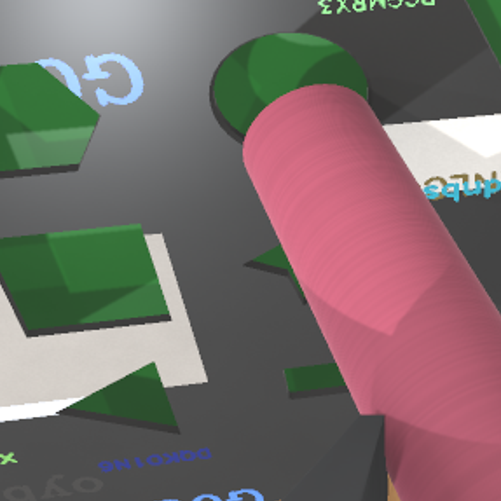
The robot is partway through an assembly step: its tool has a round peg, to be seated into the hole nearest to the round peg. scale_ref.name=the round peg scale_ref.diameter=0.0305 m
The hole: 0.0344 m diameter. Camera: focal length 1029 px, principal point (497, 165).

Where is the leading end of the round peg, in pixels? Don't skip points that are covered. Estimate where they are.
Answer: (307, 135)
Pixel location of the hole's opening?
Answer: (292, 98)
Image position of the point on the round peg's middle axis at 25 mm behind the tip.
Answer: (346, 207)
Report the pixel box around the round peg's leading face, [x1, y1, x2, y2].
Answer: [249, 86, 362, 180]
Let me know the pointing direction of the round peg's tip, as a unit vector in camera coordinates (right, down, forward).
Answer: [-0.45, -0.62, 0.64]
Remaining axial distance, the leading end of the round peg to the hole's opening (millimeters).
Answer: 7.6 mm
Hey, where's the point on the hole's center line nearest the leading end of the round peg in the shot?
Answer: (292, 119)
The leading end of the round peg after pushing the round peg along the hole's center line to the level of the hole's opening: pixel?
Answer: (306, 113)
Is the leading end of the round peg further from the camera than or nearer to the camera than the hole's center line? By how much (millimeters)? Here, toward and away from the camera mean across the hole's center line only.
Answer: 4.6 mm further
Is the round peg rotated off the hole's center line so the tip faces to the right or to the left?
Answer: Left
